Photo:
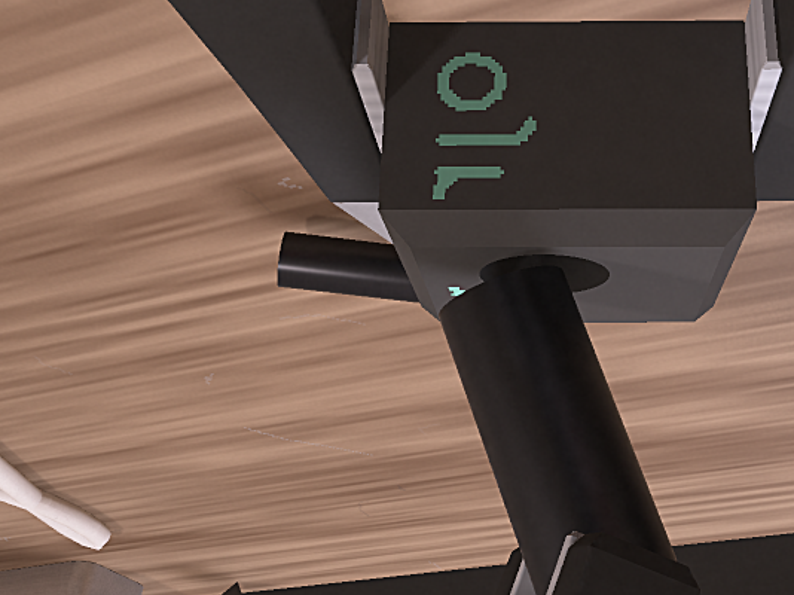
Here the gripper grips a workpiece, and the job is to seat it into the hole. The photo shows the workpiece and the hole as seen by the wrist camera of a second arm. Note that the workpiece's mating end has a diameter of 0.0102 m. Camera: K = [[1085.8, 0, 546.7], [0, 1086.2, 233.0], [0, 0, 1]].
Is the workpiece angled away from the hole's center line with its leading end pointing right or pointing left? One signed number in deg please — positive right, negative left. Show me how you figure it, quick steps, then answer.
Leading end at [501, 294]
10 mm back along its center line: [547, 416]
If it were straight, that would be at [499, 424]
The difference has a component of 47.7 px right
At about 13.52 px/mm, that's 47.7 / 13.52 = 3.5 mm
Its tail end leans asin(3.5 / 10) = 20° that way, so its leading end points left
Answer: -20
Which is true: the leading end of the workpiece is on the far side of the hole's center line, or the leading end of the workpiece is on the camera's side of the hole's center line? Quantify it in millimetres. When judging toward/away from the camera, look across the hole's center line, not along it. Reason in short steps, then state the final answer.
Leading end at [501, 294], hole at [544, 275]
Gap along the axis ≈ 2.7 mm
Pushed straight in, it lands at [502, 261]
Its miss has a component of 13.2 px towards the camera
Scale that way ≈ 3.94 px/mm
Offset = 13.2 / 3.94 = 3.4 mm
Answer: camera's side, 3.4 mm
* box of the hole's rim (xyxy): [479, 254, 609, 294]
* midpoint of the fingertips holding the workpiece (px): [596, 552]
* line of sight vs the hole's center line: 72 degrees
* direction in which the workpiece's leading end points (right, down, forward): [-0.35, -0.89, 0.30]
